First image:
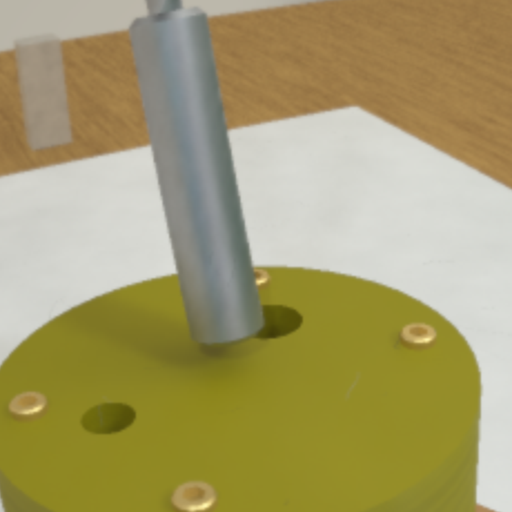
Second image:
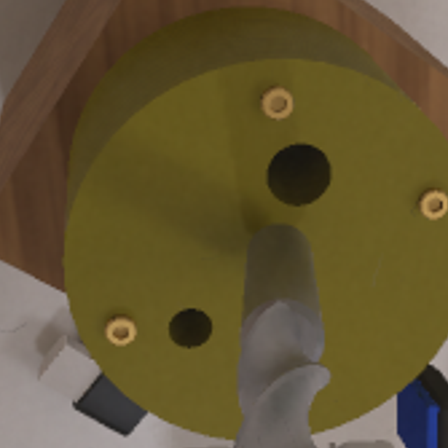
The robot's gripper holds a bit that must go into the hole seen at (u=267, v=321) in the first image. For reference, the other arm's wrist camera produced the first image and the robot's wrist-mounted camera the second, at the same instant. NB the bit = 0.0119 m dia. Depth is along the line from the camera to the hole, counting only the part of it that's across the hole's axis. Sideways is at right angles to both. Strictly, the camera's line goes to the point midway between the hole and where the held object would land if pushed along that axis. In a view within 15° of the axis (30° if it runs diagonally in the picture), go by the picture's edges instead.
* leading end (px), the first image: [228, 336]
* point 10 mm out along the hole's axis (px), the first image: [263, 269]
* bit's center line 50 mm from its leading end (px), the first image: [168, 23]
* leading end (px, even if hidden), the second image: [279, 253]
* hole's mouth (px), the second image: [299, 175]
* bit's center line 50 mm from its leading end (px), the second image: [282, 338]
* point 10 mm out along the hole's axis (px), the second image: [308, 194]
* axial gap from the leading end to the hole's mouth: 4.7 mm
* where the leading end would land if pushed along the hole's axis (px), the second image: [275, 243]
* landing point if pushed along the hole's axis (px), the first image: [231, 361]

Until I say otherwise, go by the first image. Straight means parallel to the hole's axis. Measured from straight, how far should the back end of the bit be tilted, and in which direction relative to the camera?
11°, toward the camera

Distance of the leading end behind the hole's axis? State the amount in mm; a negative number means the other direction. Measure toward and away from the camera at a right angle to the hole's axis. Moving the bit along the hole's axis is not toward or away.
-12.4

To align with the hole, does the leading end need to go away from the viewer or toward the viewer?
away

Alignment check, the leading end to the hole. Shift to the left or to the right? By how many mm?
right, 6.6 mm

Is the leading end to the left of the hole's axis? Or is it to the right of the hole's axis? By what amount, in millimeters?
left, 6.6 mm

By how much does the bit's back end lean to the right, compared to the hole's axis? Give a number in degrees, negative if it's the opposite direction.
-6

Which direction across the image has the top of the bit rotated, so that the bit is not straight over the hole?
Left
